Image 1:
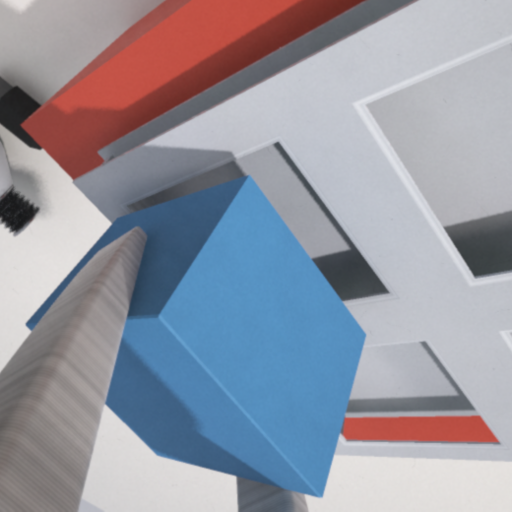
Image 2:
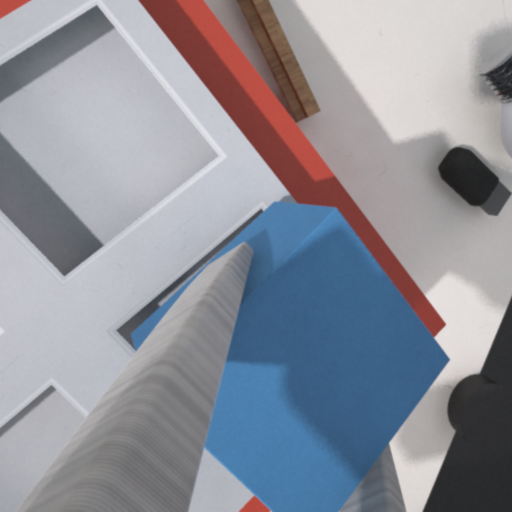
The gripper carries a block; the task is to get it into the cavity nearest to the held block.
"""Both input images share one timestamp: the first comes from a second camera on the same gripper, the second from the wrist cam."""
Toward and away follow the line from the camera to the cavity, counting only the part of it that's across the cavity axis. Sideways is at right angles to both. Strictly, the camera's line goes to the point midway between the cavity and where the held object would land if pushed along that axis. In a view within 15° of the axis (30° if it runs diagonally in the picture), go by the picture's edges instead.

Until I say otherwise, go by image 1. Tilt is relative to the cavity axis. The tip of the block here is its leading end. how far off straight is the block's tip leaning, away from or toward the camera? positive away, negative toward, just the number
-2.9°
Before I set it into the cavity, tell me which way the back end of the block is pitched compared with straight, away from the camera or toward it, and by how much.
Away from the camera by 2.9°
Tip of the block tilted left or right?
Right
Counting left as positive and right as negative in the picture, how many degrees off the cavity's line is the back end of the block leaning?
7.8°
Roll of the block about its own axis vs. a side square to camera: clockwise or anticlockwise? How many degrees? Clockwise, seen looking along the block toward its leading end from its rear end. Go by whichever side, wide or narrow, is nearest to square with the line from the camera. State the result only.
Clockwise, 34.4 deg
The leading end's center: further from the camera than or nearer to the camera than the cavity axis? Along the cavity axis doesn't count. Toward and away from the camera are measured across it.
Further
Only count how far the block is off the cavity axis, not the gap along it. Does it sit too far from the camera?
Yes.
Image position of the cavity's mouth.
[250, 249]
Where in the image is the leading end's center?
[232, 270]
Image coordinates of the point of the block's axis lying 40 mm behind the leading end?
[165, 389]
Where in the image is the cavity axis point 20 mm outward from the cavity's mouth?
[232, 302]
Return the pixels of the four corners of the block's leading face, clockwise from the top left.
[118, 216], [250, 173], [366, 333], [219, 335]
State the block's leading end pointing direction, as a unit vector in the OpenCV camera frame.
[0.45, -0.58, 0.68]
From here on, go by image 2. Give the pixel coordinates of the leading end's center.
[263, 325]
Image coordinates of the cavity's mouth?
[248, 330]
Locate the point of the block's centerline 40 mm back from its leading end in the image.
[318, 369]
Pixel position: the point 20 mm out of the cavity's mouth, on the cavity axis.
[260, 352]
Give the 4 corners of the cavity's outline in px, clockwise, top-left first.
[115, 331], [261, 208], [360, 330], [235, 455]
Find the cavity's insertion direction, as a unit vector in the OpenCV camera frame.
[-0.32, -0.01, 0.95]
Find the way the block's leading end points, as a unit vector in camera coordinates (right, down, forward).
[-0.45, 0.02, 0.89]
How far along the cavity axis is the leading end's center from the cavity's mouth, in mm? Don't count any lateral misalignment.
6.9 mm
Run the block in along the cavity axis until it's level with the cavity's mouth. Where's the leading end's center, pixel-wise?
[259, 319]
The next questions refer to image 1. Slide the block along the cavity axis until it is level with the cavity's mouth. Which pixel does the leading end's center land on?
[238, 253]
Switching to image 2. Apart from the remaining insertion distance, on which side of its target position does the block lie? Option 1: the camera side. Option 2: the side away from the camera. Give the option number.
1
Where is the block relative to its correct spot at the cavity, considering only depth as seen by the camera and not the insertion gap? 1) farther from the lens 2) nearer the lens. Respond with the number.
2
